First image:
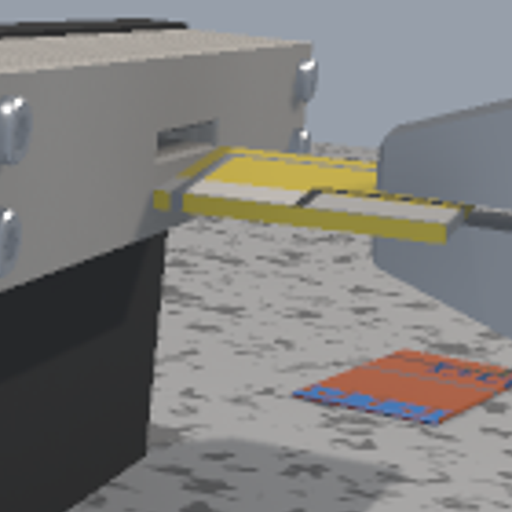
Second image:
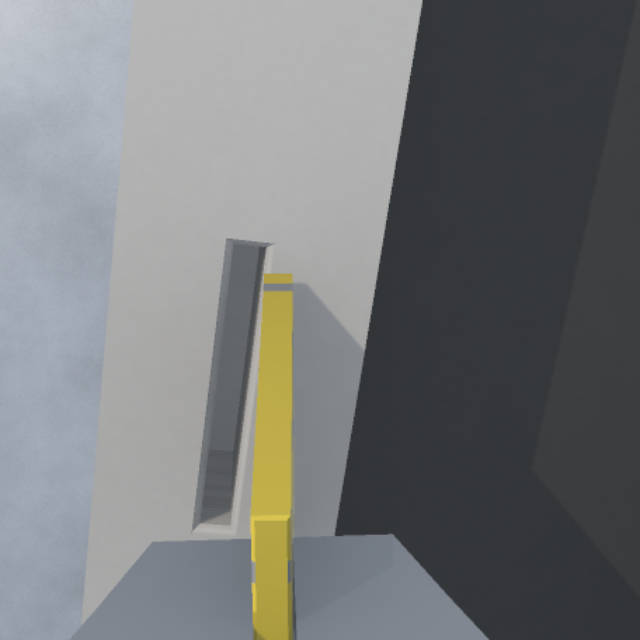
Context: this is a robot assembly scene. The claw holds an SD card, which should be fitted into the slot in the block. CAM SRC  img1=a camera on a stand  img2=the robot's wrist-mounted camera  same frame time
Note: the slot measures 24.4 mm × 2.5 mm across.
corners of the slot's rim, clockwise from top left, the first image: (159, 136), (217, 123), (215, 144), (156, 159)
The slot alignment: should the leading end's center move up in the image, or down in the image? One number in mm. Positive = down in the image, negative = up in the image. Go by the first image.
-4.0
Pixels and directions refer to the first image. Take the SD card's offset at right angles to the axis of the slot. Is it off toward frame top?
No
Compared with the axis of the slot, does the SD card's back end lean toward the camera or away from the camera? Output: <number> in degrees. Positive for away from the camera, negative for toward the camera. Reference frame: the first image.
-2
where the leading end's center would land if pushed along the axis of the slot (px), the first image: (182, 175)
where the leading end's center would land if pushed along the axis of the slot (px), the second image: (280, 411)
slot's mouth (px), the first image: (188, 140)
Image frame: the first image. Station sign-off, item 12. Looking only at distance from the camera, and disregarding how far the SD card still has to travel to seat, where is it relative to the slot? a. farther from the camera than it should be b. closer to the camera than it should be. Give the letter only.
b
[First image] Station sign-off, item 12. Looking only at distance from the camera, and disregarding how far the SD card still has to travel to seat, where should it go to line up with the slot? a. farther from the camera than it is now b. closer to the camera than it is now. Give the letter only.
a
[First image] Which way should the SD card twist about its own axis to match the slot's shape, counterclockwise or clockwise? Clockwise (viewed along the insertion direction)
clockwise
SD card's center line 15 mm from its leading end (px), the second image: (277, 524)
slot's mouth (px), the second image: (231, 394)
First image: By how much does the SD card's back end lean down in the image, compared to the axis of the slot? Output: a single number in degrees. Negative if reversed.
-1
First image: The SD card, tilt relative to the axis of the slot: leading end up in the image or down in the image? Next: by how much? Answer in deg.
1° down
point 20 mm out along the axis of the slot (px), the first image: (361, 162)
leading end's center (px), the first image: (187, 175)
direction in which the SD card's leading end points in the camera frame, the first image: [-0.93, -0.09, 0.35]
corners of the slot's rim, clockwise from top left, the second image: (233, 246), (266, 250), (230, 529), (199, 527)
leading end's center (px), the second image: (280, 414)
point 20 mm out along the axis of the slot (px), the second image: (225, 537)
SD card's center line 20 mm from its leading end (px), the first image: (359, 195)
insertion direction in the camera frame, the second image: [-0.09, -0.39, 0.92]
